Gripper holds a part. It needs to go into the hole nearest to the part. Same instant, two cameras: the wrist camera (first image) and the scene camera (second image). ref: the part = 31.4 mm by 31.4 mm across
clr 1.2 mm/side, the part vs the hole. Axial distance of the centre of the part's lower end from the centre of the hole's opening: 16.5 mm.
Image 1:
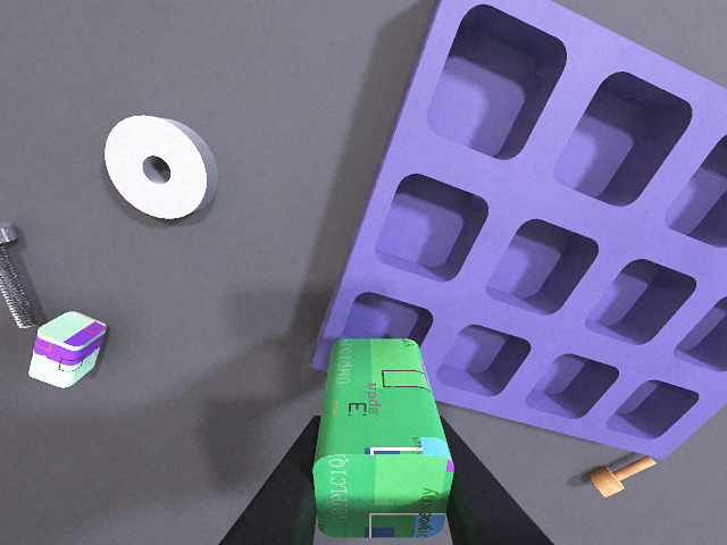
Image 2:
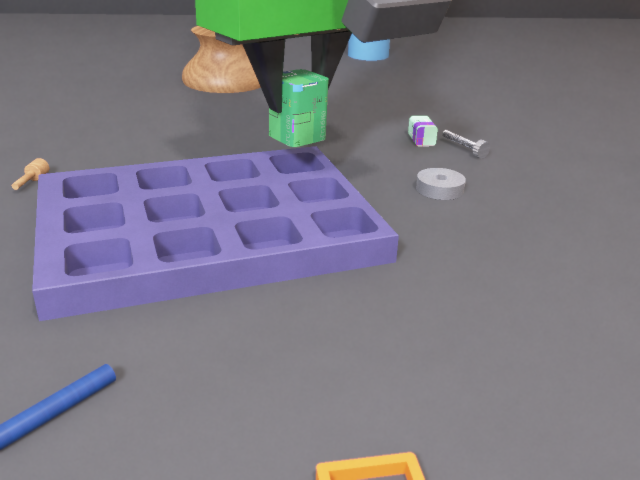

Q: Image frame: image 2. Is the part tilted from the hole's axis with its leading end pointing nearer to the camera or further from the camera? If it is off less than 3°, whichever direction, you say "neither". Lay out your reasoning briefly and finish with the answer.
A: If it were straight, the part would be seen about 69° from end-on
It's seen about 70° from end-on
Its tail end leans 70 - 69 = 1° further from the camera, so its leading end points nearer to the camera
Answer: neither

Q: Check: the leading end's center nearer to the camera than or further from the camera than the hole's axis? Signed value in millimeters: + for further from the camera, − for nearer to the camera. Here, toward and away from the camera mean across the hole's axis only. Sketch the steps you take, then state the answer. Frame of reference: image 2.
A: Image 2: leading end at (297,136), hole at (296,162)
Image 1: leading end at (374,374), hole at (384,334)
Let g be the gap along the axis, d the offset away from image 2's camera, and s the offset to the right in image 2
s ≈ 0.1 mm
In image 2 it looks 18.2 mm out along the axis: 0.92 g + 0.39 d = 18.2
In image 1 it looks -5.6 mm across the axis (right is positive): -0.72 d - 0.7 s = -5.6
Solving: g = 16.5 mm, d = 7.7 mm
Answer: 7.7

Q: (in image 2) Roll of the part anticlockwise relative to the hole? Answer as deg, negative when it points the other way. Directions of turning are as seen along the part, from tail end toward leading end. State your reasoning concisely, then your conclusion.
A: Across its leading end, its midline runs from (278,140) to (314,132)
Matched to the hole, that would run from (275,138) to (318,134)
So it's rolled about 19° anticlockwise
Answer: 19

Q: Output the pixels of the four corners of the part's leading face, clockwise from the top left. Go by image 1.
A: (330,338), (420,338), (414,405), (333,405)

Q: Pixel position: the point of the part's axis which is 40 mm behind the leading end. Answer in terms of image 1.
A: (381,489)

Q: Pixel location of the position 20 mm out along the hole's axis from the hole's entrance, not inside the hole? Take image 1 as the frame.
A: (388,367)

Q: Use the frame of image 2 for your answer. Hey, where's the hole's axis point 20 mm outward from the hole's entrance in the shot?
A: (296,135)

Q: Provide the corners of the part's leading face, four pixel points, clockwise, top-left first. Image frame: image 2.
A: (265,134), (301,126), (328,139), (292,148)

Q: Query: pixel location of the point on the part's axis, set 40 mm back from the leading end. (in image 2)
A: (298,80)

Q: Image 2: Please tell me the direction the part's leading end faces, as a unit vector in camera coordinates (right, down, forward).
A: [-0.04, 0.87, 0.49]

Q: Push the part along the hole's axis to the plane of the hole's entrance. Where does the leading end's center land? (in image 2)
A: (296,158)

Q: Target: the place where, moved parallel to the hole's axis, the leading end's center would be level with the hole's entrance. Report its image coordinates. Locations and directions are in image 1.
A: (372,346)
